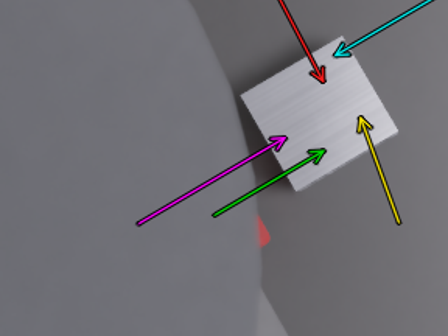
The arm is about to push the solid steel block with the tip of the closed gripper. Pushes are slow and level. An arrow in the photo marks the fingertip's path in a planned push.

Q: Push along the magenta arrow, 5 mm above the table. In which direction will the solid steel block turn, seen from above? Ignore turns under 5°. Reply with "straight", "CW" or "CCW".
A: straight
